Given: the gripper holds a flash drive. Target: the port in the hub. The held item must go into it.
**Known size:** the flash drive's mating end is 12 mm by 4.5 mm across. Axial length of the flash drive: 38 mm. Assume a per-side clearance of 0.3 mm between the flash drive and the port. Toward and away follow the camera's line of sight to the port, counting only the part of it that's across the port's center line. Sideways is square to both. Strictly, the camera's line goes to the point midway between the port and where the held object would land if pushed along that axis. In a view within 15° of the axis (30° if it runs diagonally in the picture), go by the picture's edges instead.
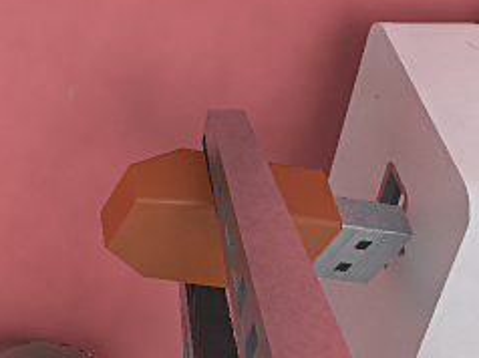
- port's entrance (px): (387, 215)
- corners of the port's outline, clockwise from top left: (391, 168), (404, 198), (383, 261), (371, 230)
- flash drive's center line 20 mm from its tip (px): (249, 226)
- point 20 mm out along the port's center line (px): (243, 214)
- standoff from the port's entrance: 2.3 mm
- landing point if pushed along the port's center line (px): (402, 246)
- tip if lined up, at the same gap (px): (370, 215)
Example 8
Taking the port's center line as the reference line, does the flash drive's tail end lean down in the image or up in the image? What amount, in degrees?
7° up
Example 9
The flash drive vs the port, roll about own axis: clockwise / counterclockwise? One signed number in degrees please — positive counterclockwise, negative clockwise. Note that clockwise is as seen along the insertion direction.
-6
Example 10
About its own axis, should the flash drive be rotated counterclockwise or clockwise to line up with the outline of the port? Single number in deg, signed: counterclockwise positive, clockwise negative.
6
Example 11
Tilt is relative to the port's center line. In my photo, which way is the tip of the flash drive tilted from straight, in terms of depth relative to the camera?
Away from the camera
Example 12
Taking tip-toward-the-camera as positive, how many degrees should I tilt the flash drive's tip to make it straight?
14 degrees
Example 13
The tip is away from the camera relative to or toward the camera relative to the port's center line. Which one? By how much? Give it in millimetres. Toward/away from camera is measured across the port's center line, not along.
3.8 mm toward
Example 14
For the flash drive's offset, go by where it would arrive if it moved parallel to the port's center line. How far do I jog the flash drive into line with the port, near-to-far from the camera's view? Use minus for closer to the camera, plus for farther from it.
+3.8 mm
